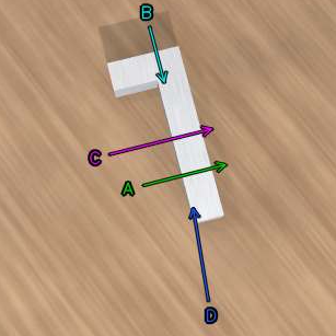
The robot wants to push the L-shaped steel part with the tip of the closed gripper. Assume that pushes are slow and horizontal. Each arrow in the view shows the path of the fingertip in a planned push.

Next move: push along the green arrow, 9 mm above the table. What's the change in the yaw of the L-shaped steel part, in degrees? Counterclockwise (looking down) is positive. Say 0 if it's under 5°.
32
